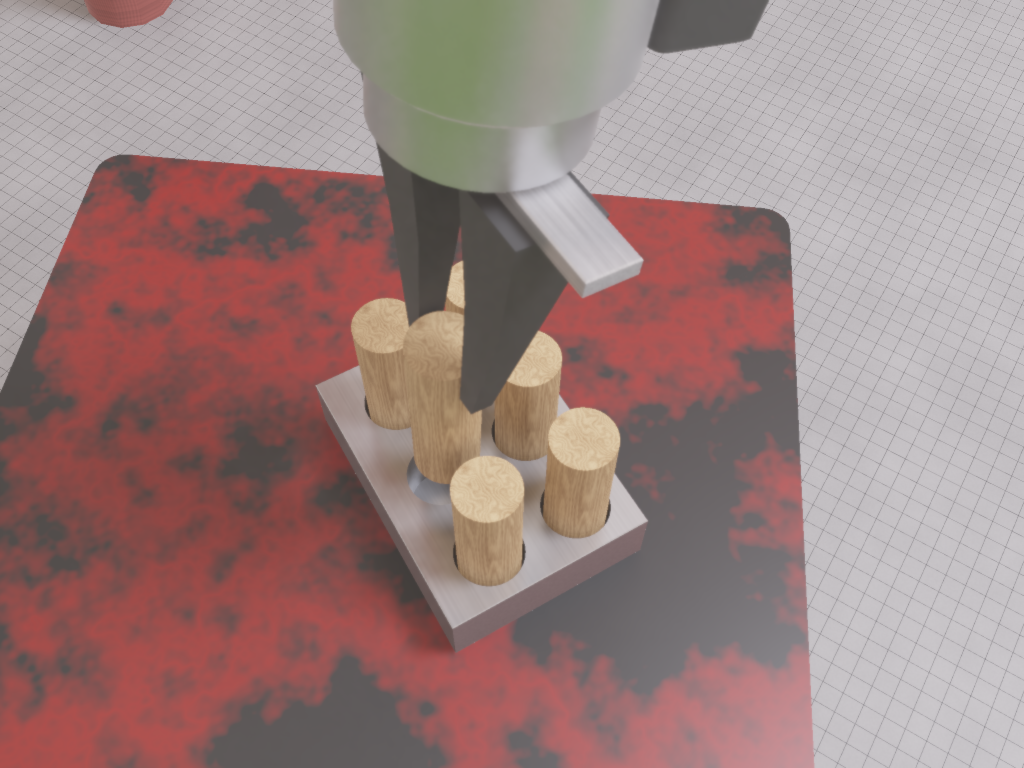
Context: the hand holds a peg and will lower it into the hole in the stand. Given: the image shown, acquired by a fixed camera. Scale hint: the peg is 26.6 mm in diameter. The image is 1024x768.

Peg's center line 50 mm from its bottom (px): (445, 396)
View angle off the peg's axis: 24°
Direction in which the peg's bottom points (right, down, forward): [-0.05, 0.47, 0.88]
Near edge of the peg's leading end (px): (450, 483)
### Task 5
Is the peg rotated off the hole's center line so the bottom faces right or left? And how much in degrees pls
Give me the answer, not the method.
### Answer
Left, 2°
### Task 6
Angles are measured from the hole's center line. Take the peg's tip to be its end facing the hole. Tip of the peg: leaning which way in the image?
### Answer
Left
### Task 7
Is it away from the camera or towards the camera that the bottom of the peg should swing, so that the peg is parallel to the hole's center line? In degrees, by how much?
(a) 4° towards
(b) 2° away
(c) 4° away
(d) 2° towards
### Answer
a
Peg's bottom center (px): (447, 453)
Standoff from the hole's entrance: 26 mm
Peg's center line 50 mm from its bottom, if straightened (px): (440, 388)
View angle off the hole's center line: 27°
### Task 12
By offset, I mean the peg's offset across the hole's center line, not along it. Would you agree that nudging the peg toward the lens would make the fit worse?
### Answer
Yes
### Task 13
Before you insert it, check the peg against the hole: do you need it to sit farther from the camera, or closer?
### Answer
Farther
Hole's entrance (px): (441, 473)
